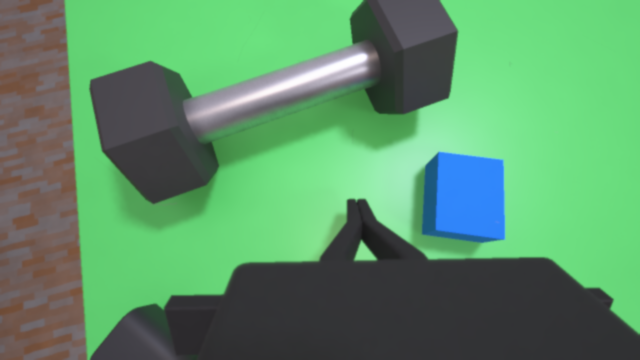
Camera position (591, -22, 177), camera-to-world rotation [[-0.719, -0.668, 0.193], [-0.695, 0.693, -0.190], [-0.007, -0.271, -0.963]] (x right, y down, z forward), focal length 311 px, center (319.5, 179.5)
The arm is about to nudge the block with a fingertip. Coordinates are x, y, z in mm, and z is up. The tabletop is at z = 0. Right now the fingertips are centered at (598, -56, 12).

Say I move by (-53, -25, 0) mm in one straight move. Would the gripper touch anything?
Yes.

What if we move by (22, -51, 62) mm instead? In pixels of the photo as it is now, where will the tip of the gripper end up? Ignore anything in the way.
(418, 50)
